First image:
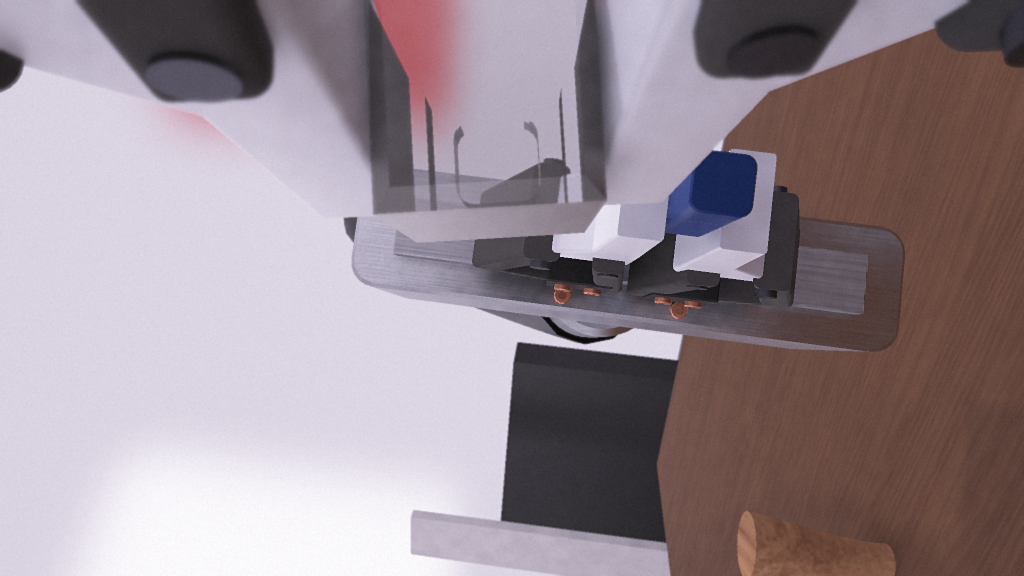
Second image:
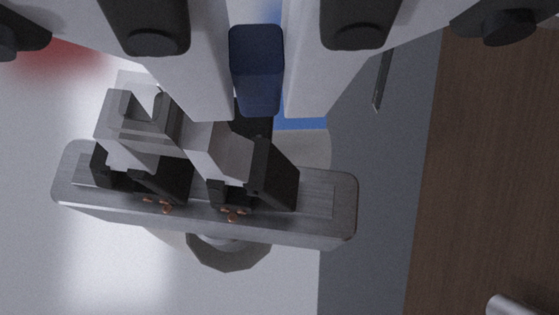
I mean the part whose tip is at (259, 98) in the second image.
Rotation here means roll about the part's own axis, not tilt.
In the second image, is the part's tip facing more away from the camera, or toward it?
Away
